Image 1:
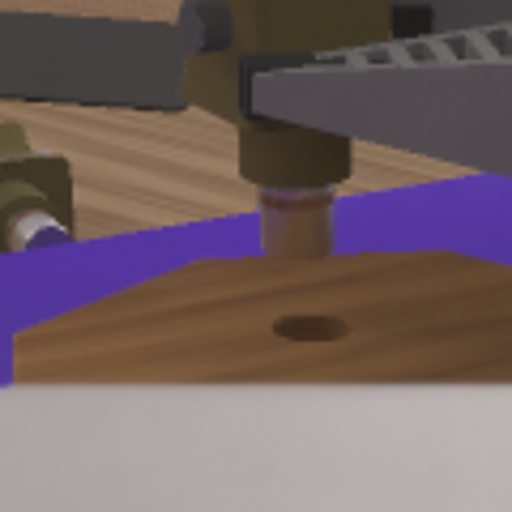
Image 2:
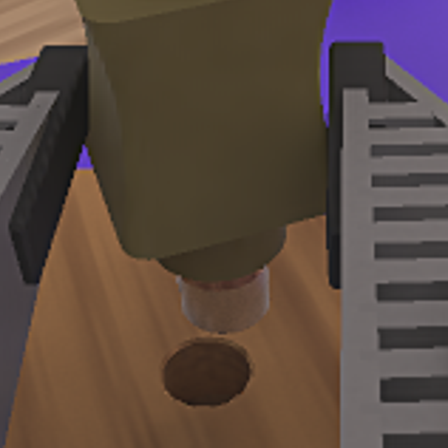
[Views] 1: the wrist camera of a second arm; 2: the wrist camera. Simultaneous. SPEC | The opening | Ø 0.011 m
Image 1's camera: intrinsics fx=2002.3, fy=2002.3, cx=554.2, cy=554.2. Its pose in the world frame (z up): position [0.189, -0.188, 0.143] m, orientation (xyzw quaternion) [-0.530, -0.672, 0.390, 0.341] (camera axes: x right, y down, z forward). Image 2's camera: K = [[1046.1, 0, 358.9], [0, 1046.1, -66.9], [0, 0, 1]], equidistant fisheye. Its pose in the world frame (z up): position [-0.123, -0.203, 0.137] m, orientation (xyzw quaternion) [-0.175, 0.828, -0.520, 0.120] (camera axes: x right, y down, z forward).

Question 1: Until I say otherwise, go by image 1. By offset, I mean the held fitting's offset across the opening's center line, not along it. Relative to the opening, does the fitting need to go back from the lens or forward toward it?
Forward toward the lens, 3 mm.
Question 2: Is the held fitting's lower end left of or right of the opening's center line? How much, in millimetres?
left, 2 mm
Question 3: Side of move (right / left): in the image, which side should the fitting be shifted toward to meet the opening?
Right
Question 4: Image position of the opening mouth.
(313, 326)
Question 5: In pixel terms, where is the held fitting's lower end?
(297, 249)
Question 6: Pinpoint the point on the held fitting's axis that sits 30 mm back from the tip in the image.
(292, 37)
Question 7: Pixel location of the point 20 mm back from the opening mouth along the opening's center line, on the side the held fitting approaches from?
(311, 191)
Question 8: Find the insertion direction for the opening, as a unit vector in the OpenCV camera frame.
[-0.04, 0.88, 0.46]
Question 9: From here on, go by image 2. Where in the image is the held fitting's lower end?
(226, 304)
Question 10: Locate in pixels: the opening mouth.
(205, 371)
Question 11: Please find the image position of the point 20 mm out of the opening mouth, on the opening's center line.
(186, 256)
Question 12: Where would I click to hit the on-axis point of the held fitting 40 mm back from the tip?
(192, 10)
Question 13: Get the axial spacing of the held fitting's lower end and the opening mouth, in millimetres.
11 mm
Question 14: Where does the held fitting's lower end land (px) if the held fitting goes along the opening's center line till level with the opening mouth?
(234, 361)
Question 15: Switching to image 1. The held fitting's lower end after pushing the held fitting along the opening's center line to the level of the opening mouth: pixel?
(298, 318)
